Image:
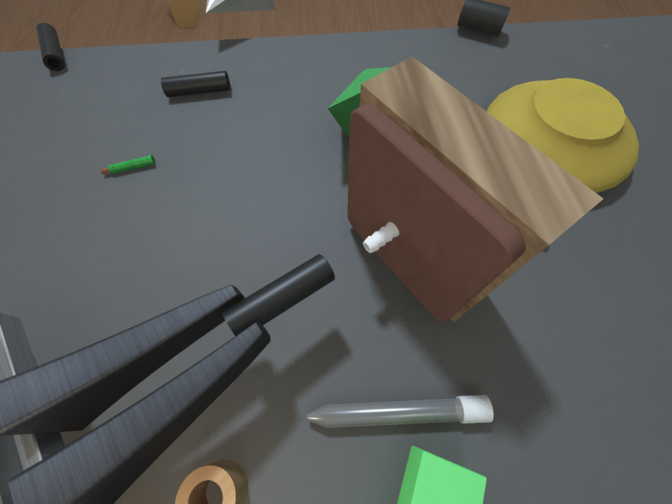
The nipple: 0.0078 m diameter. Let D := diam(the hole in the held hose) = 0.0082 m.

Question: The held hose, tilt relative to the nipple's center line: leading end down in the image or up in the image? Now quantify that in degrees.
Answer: Down, 3°

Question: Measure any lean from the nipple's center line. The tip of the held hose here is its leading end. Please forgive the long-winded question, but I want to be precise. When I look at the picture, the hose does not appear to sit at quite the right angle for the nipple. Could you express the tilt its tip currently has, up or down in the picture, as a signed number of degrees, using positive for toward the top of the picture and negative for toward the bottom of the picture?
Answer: -3°

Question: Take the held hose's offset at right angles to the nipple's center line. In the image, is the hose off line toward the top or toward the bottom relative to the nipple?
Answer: Toward the top

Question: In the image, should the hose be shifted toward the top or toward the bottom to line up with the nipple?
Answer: Toward the bottom

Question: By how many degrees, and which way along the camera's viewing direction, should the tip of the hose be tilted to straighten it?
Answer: 3° toward the camera

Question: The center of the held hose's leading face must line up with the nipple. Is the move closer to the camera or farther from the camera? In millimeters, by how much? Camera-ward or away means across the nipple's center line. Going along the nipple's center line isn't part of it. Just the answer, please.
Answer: Closer, 1 mm
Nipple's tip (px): (367, 247)
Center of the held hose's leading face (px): (326, 266)
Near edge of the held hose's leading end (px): (329, 264)
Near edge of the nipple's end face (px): (369, 246)
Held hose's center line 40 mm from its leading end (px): (246, 316)
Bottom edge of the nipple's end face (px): (371, 252)
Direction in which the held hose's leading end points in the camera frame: [0.82, -0.50, 0.30]
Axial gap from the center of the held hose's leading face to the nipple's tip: 20 mm
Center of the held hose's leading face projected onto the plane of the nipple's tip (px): (362, 242)
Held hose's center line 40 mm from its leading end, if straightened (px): (249, 320)
